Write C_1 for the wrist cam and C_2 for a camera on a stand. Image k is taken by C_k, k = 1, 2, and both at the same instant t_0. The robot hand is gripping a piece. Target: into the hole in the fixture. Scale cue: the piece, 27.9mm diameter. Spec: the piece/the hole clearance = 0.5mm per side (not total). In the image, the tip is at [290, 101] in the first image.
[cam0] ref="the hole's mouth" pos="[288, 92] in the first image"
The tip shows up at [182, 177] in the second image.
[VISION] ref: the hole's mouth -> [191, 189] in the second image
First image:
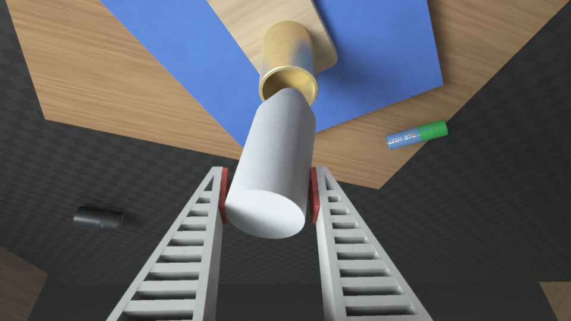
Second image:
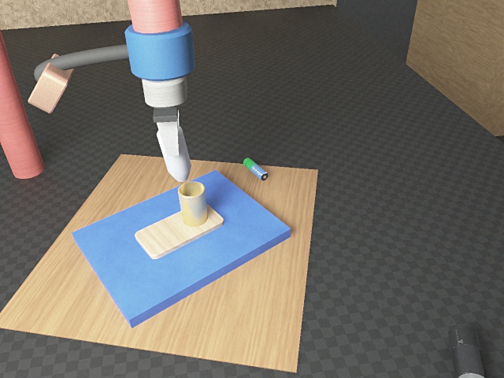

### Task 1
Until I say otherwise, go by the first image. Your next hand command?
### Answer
Tilt the piece's rear end 8° right and 5° farther from the camera, pivoting on its tip. Move the piece 0.8 mm left and 8.7 mm farther from the camera. Then guide it straight in.
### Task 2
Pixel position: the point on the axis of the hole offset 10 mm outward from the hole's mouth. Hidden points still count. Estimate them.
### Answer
[288, 104]
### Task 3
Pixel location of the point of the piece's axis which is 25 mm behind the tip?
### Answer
[282, 134]
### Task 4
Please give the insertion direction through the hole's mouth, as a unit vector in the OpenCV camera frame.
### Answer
[0.01, -0.77, 0.63]
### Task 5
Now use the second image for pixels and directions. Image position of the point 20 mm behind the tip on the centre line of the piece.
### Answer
[178, 165]
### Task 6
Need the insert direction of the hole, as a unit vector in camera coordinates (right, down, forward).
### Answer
[0.02, 0.80, 0.60]
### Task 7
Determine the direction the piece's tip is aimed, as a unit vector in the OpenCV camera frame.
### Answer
[0.09, 0.69, 0.72]
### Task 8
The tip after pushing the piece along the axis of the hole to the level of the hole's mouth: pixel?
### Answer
[184, 189]
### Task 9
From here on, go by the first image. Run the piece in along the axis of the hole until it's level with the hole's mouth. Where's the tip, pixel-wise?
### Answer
[289, 78]
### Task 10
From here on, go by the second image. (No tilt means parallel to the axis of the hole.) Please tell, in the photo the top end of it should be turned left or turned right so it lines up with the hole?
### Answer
right
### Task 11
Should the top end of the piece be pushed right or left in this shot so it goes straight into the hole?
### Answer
Right.
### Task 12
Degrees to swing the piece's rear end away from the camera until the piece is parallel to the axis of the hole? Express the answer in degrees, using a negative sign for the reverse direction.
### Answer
8
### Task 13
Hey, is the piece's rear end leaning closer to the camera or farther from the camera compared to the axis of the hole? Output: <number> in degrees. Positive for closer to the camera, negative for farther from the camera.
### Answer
8
